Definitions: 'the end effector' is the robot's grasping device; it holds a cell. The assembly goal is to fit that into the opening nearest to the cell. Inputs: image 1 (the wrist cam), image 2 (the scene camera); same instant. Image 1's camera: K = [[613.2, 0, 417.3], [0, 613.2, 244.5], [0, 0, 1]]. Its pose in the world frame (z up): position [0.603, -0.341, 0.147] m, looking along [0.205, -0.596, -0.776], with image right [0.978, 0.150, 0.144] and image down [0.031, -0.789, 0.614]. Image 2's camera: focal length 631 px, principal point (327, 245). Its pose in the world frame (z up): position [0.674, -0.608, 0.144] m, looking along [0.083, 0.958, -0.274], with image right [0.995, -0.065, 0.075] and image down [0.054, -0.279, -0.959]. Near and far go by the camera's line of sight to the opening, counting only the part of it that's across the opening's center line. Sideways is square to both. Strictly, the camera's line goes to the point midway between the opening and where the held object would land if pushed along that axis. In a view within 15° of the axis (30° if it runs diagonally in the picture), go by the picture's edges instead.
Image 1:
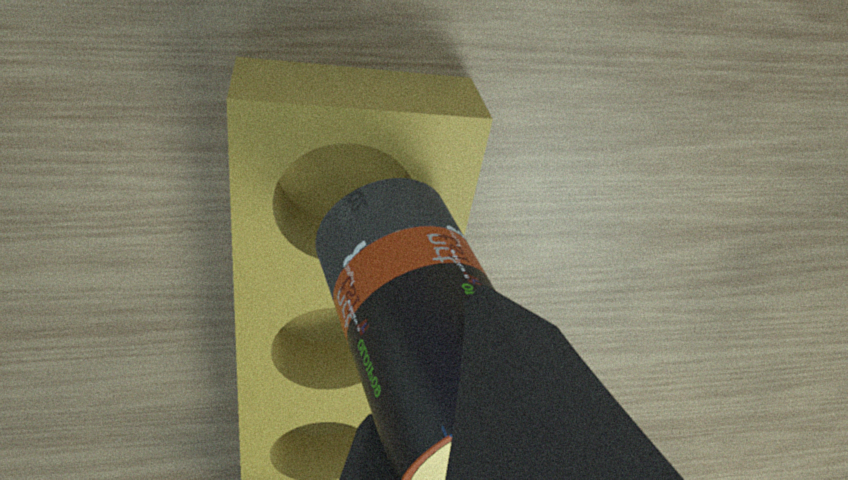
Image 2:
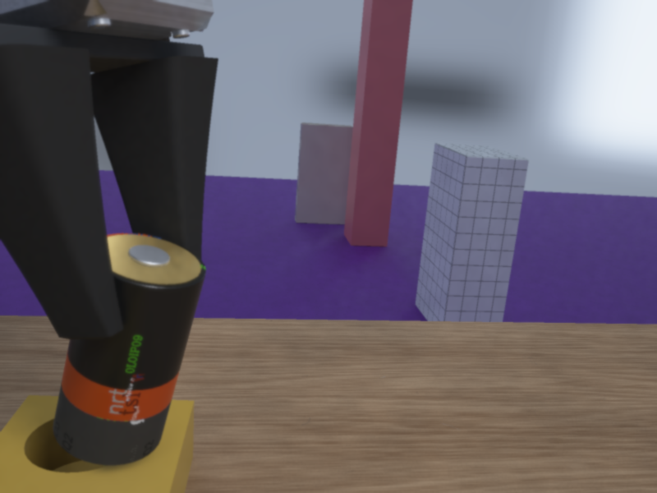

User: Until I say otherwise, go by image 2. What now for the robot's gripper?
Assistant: Swing the cell's back end 11° left and 9° farther from the camera, pivoting on its tip. Move the cell 7.5 mm left and 5.1 mm farther from the camera. Then push it straight in.

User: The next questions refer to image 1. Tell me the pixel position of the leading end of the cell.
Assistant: (382, 231)

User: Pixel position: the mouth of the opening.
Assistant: (346, 207)

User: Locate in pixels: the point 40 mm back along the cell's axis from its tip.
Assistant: (443, 365)

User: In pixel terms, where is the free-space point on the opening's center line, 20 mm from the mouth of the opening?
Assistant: (350, 259)

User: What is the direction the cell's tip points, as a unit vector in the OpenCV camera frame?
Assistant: [-0.34, -0.68, 0.65]

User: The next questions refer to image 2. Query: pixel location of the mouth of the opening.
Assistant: (84, 438)

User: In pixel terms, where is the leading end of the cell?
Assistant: (109, 428)

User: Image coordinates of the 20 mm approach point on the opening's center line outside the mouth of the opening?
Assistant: (82, 382)

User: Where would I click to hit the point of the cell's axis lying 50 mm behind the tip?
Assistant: (141, 291)

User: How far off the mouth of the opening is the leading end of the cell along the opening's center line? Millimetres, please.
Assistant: 5.8 mm

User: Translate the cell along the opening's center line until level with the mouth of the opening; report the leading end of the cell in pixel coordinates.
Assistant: (109, 444)

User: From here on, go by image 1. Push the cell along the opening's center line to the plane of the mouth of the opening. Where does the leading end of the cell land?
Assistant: (379, 217)
